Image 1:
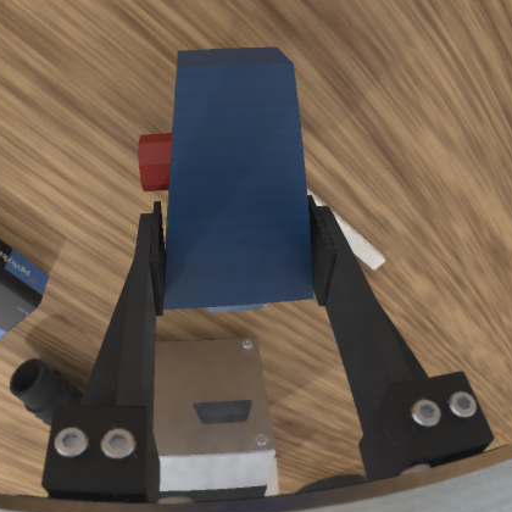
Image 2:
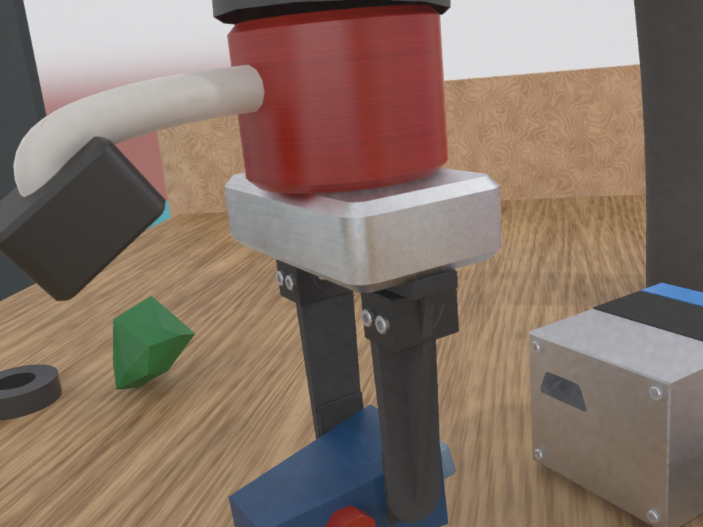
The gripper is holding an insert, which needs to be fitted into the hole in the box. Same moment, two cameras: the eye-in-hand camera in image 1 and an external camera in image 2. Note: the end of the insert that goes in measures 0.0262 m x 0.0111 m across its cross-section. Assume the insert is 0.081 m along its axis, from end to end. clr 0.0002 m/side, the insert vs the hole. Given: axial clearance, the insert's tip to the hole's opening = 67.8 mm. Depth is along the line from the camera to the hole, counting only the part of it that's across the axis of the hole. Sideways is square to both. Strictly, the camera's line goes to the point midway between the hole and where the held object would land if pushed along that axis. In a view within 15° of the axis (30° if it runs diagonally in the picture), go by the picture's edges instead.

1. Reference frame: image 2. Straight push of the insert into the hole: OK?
Not yet. Tilt the insert's tail end 2.6 degrees toward the top of the picture, pivoting on its leading end. Shift the insert 1.6 mm toward the top of the picture and 4.3 mm toward the viewer. Then push it straight in.
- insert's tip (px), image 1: (234, 300)
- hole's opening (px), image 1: (223, 412)
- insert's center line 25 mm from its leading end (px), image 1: (234, 240)
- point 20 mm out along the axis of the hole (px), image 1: (224, 388)
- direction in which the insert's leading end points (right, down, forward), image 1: [0.05, 0.85, 0.52]
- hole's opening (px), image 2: (562, 389)
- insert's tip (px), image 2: (434, 448)
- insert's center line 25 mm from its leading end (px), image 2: (382, 473)
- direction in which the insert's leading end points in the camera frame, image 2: [0.83, -0.26, 0.49]
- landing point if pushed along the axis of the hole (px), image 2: (558, 395)
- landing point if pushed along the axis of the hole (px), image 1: (229, 404)
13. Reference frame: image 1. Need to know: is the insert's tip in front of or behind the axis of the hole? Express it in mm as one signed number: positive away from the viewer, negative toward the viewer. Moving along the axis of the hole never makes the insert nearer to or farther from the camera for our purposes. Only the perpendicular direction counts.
4.1
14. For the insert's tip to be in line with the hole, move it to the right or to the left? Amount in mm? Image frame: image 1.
2.1 mm left
